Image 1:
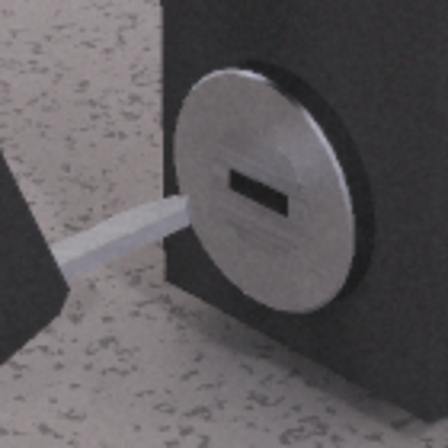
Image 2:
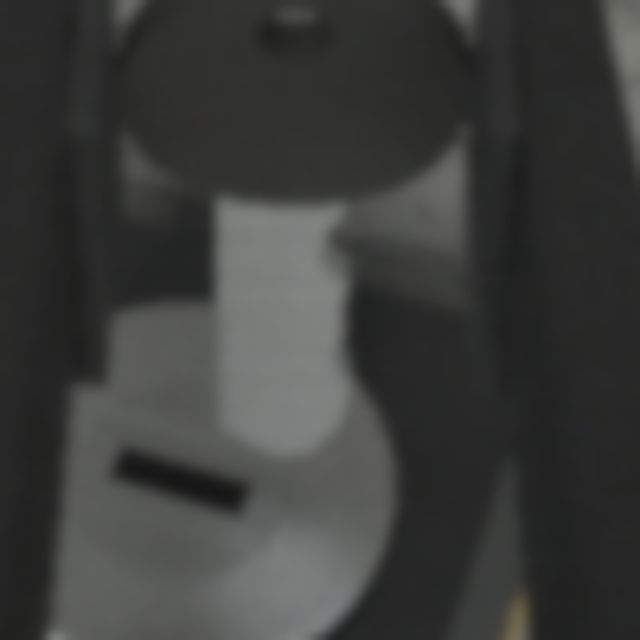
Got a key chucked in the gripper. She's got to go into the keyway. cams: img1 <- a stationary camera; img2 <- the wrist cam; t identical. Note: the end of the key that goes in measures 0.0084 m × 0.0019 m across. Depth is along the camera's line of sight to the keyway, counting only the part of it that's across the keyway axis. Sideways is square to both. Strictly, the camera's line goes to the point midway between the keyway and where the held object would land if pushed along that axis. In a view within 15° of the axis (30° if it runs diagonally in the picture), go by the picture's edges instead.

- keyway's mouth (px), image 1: (258, 192)
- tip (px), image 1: (183, 204)
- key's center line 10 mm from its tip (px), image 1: (113, 236)
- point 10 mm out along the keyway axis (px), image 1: (188, 220)
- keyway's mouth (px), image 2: (180, 481)
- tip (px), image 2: (289, 440)
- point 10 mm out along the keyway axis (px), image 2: (173, 402)
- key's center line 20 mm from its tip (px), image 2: (291, 255)
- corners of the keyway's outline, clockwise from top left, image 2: (121, 443), (254, 483), (241, 518), (106, 478)
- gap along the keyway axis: 4.8 mm
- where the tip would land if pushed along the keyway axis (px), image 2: (290, 477)
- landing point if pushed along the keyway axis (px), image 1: (216, 191)
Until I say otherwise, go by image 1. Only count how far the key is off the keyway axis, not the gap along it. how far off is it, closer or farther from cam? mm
farther, 6.8 mm
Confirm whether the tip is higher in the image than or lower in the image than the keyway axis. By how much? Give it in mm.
1.7 mm higher
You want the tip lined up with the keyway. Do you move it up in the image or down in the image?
down
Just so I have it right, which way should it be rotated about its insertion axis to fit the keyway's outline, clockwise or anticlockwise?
Clockwise
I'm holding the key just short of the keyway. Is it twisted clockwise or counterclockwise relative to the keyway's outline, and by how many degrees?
Counterclockwise, 18 degrees.
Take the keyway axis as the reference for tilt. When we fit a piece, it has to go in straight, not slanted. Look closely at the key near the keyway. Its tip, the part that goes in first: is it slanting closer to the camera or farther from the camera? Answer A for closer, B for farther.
A
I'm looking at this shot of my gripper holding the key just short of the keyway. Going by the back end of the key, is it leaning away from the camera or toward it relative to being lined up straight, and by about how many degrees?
Away from the camera, 2°
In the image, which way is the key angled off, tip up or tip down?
Tip up
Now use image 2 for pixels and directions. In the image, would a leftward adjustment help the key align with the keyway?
Yes
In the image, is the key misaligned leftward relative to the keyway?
No
